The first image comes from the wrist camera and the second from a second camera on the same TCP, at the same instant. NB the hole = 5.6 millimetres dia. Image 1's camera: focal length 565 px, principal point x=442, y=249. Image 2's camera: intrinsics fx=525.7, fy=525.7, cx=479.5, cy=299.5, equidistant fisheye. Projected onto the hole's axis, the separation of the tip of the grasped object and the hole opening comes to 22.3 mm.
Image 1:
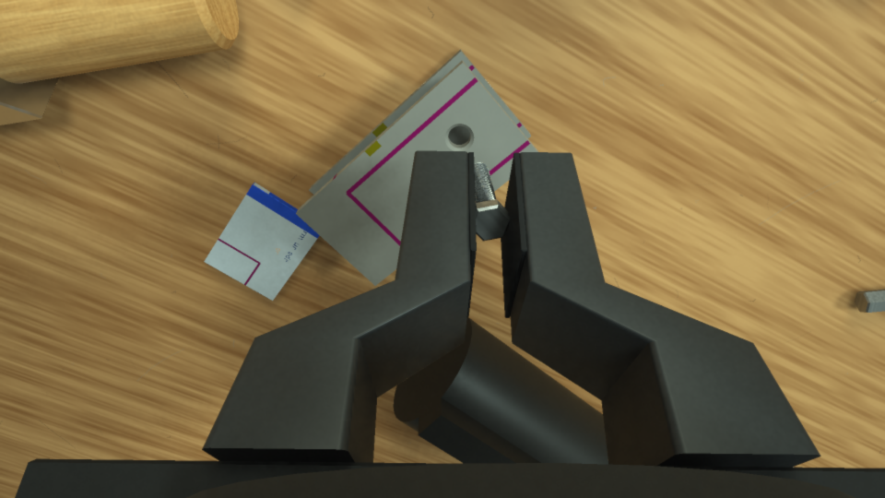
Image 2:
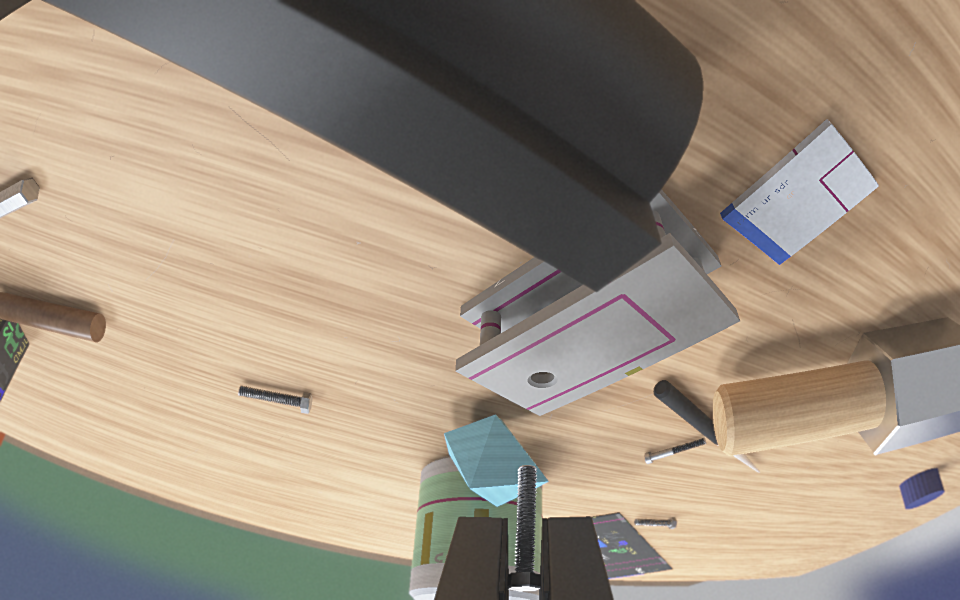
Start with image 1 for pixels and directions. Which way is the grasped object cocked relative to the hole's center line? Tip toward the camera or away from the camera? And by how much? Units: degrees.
0°

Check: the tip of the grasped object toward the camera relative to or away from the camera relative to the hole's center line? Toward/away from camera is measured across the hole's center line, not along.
away

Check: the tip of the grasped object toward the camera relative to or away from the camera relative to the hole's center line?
away

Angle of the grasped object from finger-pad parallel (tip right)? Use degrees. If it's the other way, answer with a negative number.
-1
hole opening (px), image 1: x=459, y=138
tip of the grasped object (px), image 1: x=479, y=170
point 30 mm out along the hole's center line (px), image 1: x=463, y=182
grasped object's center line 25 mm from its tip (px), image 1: x=490, y=221
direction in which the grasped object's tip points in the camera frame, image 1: [-0.02, -0.47, 0.88]
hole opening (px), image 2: x=542, y=380
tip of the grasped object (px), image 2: x=527, y=468
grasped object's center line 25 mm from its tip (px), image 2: x=524, y=583
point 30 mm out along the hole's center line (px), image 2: x=545, y=502
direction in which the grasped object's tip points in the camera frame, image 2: [0.06, -0.76, 0.65]
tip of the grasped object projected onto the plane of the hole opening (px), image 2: x=527, y=379
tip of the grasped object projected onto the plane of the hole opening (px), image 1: x=474, y=139

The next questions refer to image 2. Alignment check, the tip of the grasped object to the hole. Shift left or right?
right
